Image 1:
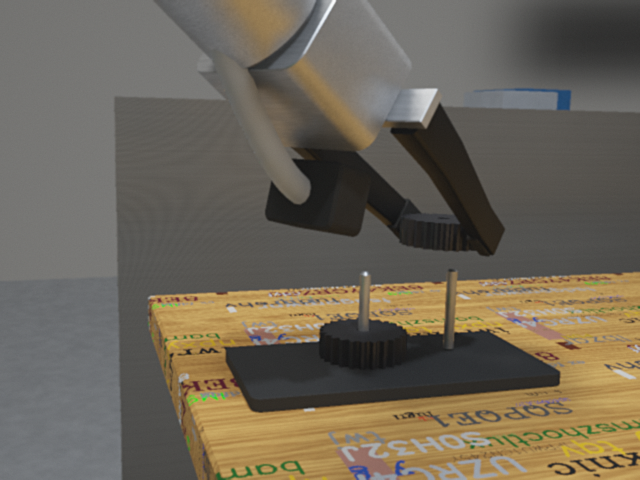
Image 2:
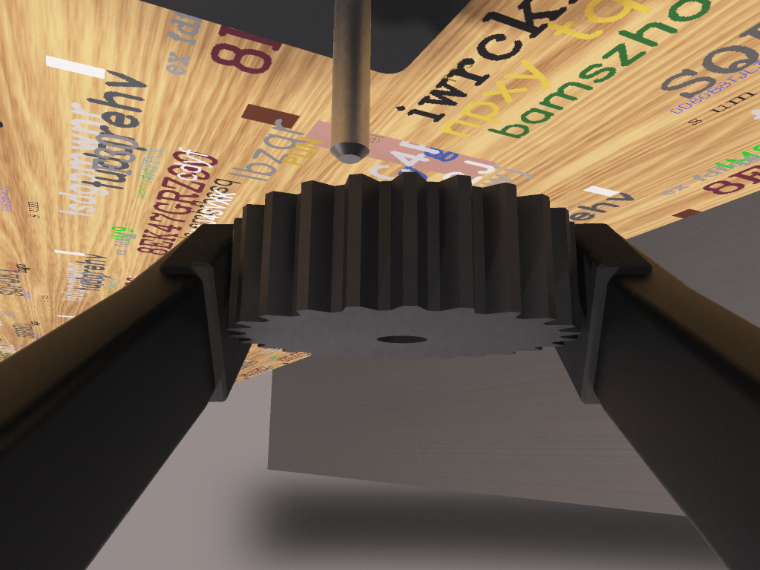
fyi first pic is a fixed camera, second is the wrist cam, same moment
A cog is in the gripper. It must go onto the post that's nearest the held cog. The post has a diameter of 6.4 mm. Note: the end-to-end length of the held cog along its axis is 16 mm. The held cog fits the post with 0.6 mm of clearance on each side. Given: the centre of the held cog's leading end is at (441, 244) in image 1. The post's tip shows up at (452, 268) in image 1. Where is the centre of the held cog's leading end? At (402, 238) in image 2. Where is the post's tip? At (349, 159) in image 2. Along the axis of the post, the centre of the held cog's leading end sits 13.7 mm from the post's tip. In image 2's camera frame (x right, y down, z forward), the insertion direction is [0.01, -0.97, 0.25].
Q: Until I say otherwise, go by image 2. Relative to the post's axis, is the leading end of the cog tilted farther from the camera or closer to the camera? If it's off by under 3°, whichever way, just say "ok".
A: ok
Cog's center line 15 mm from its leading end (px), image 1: (443, 220)
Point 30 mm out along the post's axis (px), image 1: (455, 219)
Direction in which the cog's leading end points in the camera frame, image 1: [-0.04, 0.99, 0.15]
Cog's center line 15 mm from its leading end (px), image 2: (402, 332)
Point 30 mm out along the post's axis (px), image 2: (345, 340)
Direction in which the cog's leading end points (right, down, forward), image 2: [0.01, -0.97, 0.23]
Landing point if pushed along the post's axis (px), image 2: (402, 158)
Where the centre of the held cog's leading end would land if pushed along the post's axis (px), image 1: (440, 266)
